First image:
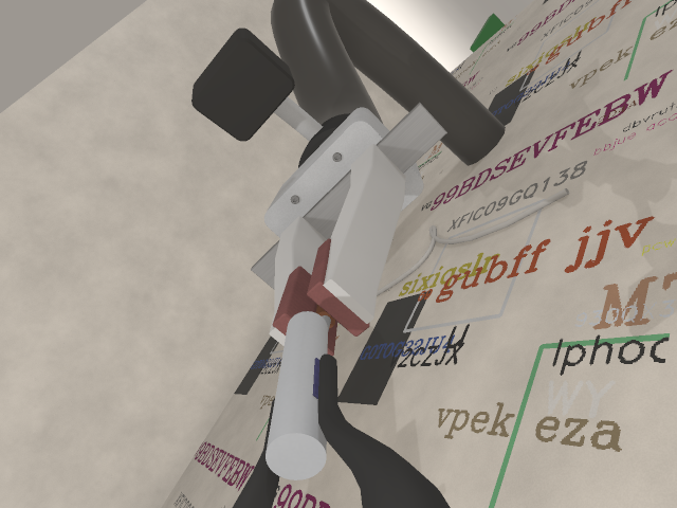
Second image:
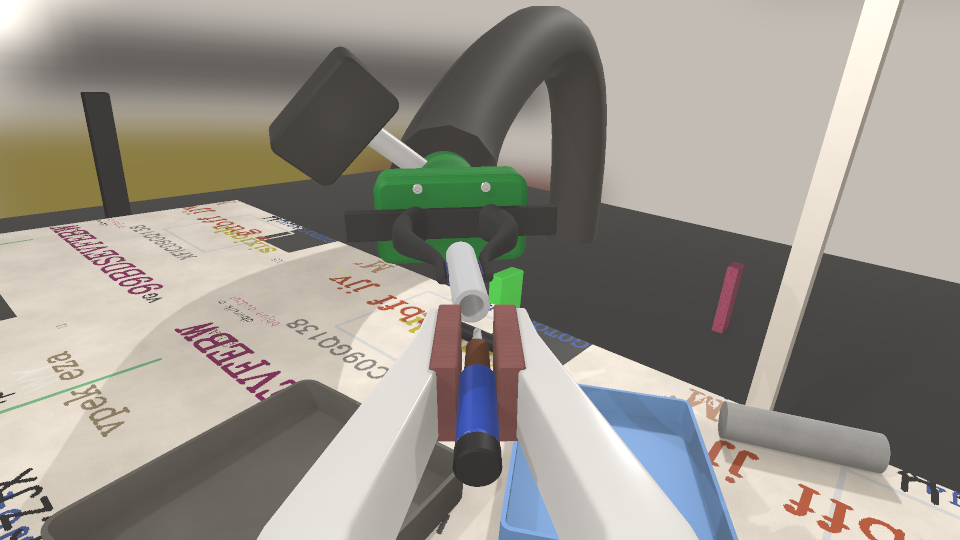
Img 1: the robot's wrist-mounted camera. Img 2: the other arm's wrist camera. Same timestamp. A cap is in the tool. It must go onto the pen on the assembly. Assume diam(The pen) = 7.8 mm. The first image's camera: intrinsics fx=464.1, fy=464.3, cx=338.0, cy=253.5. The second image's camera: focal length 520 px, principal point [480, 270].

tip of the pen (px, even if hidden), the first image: [322, 340]
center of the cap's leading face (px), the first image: [307, 328]
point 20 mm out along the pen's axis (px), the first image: [315, 383]
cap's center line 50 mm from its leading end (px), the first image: [296, 457]
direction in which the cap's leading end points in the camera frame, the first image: [-0.02, -0.36, 0.93]
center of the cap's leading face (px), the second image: [471, 306]
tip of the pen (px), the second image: [477, 331]
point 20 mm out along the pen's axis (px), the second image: [477, 304]
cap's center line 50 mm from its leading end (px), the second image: [460, 255]
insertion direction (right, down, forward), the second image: [0.01, 0.36, -0.93]
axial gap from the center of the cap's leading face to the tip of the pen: 3.5 mm
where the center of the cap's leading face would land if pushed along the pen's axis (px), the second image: [471, 310]
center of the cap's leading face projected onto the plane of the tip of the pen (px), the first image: [308, 322]

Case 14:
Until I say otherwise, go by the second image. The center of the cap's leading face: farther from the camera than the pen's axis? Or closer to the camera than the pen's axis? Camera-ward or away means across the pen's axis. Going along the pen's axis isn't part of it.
closer

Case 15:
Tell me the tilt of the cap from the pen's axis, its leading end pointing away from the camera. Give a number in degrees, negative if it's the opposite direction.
-0.6

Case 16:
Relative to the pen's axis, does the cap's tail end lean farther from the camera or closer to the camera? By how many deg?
farther, 0.6 degrees

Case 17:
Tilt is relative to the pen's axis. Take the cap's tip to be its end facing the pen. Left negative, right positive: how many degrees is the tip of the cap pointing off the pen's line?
5.9°

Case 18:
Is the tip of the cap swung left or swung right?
It's swung right.

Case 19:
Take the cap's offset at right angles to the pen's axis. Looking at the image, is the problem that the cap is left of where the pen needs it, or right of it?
It's left of it.

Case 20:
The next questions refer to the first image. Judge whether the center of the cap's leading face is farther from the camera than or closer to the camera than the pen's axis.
closer

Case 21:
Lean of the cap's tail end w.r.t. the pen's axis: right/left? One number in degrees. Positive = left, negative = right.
-3.7

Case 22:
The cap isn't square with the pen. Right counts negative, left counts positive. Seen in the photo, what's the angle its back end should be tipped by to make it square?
3.7°

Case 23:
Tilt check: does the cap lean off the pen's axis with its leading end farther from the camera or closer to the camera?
farther

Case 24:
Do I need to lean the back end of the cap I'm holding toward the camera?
No.
